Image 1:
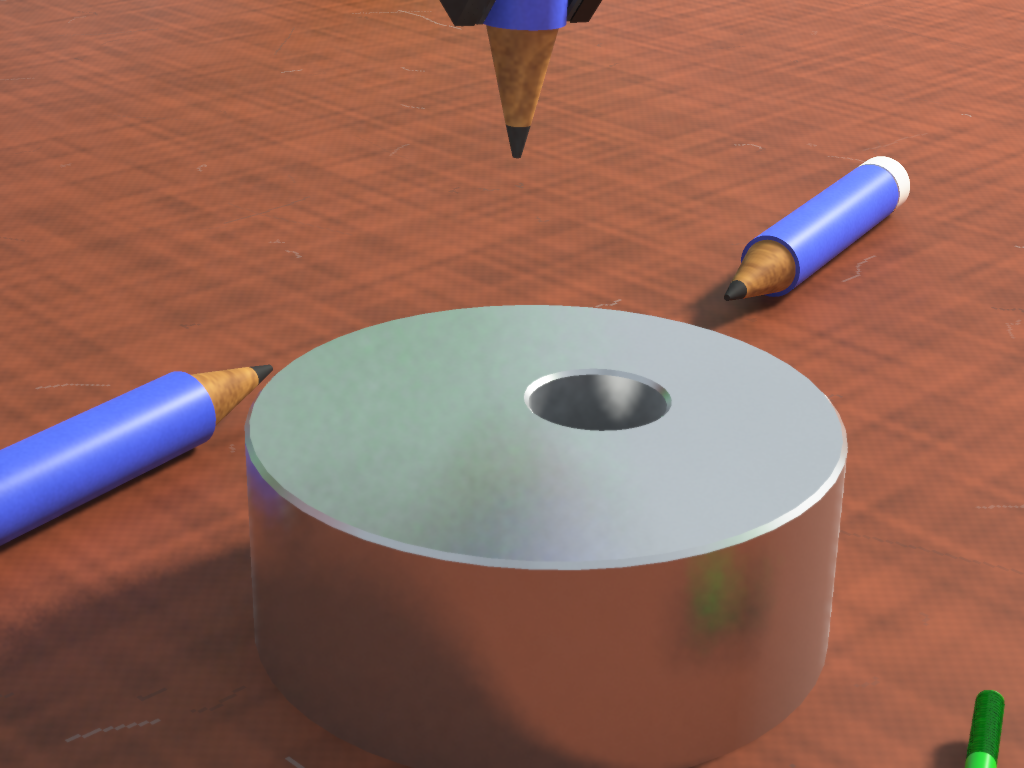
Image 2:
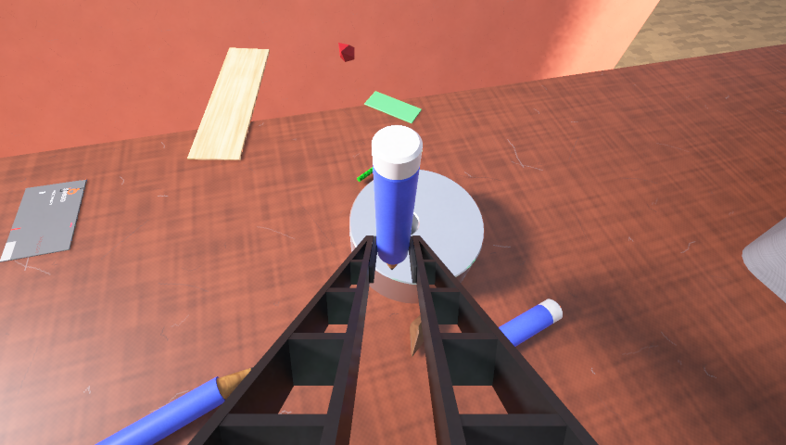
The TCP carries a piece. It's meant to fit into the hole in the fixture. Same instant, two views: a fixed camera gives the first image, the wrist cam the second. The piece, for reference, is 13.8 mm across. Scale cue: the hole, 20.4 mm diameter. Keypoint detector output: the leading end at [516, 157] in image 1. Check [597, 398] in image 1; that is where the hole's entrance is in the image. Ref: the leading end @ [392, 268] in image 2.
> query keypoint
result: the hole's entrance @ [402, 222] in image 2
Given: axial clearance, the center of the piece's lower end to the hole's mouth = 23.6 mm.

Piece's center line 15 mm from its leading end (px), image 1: [520, 65]
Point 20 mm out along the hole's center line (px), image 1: [602, 271]
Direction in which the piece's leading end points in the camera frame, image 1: [-0.04, 0.93, 0.36]
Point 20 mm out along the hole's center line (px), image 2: [405, 203]
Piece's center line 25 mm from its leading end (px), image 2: [392, 247]
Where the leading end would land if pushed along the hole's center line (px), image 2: [389, 286]
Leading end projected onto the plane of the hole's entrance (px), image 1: [514, 292]
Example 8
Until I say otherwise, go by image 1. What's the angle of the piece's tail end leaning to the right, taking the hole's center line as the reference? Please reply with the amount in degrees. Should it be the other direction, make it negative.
1.4
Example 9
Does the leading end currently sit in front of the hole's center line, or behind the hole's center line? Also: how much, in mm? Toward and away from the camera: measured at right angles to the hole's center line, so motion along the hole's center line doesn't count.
41.3 mm behind
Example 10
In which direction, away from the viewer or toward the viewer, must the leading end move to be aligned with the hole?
Toward
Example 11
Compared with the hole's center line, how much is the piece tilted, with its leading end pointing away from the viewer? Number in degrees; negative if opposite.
-3.1
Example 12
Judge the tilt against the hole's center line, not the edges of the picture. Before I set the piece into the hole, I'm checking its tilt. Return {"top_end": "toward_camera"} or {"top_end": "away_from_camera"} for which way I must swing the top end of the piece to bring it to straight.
{"top_end": "toward_camera"}
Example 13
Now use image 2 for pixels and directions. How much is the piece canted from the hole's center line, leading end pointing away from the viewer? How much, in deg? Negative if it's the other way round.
2.5
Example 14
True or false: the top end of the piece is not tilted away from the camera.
True
